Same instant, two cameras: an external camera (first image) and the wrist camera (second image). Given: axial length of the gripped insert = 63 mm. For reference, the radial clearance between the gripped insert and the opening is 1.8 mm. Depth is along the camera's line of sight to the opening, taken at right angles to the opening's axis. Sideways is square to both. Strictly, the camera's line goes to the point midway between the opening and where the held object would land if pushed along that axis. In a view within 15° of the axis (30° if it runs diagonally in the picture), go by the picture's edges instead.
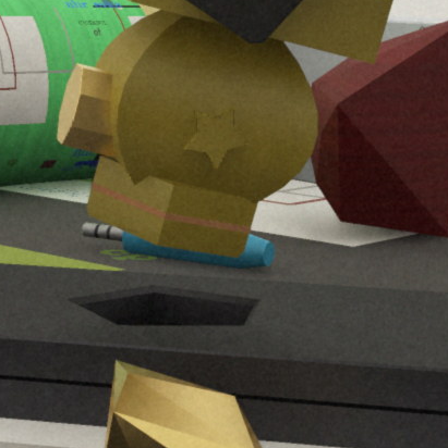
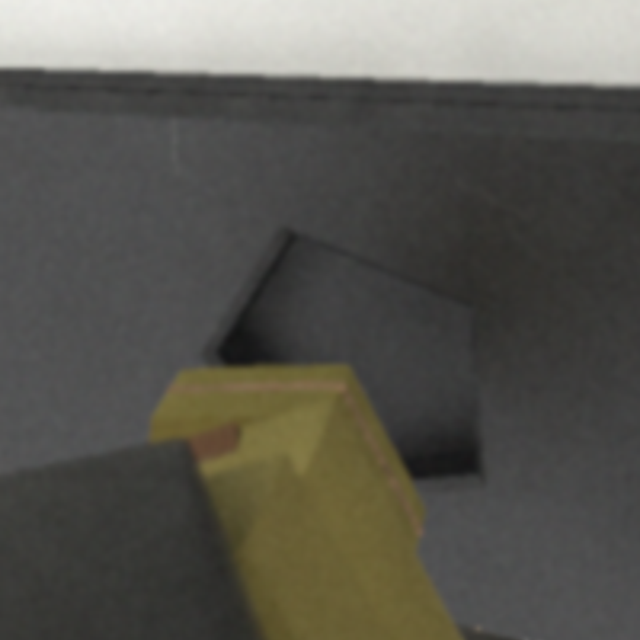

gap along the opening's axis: 12.1 mm
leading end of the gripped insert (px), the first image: (165,232)
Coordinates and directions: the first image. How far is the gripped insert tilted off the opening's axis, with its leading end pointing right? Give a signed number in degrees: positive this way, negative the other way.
-13
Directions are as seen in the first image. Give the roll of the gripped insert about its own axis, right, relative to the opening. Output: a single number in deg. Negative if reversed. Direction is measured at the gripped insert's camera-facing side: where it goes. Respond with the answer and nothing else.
22
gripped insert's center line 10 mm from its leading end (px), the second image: (258,527)
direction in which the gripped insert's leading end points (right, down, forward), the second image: [0.32, -0.43, 0.85]
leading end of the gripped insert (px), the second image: (286,464)
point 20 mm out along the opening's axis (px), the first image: (173,180)
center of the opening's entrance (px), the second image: (346,378)
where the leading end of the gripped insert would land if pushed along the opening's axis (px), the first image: (162,308)
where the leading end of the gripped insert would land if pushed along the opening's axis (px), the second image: (341,398)
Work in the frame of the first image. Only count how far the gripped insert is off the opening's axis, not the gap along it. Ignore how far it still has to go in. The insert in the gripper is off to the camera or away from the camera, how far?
To the camera, 2.2 mm.
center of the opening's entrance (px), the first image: (169,306)
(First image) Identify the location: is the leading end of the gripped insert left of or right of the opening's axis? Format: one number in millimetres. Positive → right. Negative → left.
-1.0
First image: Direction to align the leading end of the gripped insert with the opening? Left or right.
right
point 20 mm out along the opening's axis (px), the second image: (249,491)
